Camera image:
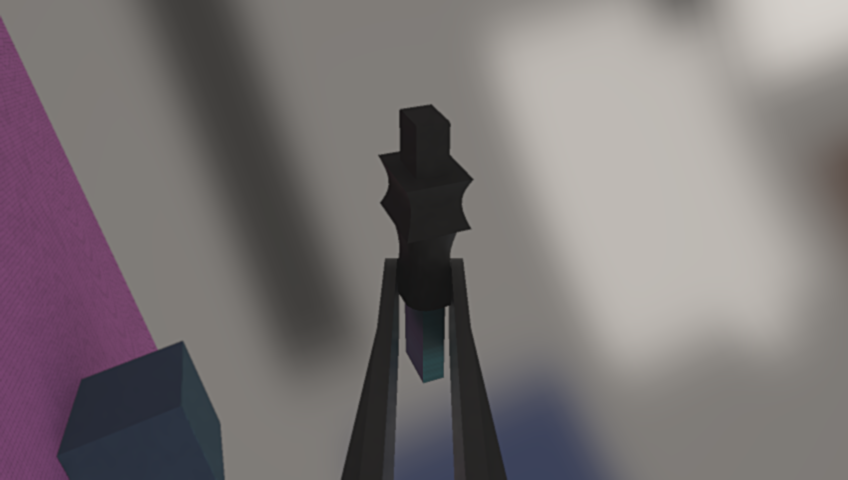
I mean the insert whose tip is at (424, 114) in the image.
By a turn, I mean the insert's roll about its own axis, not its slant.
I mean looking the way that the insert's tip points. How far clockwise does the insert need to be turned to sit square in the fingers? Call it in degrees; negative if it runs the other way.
-22
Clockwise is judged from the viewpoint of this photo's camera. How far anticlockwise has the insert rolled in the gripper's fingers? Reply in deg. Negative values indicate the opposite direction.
22
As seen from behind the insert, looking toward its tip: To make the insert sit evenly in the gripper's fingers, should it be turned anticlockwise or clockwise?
anticlockwise
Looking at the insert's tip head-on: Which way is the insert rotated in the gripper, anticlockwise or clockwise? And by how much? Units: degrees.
22° anticlockwise
